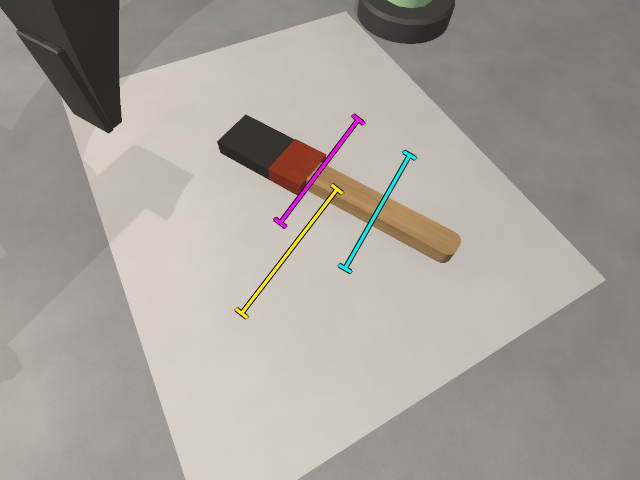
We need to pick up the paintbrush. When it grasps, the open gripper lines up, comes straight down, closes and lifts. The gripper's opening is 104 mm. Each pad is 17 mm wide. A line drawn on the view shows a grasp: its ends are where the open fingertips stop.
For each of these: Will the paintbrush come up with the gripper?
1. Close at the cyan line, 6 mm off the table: Yes.
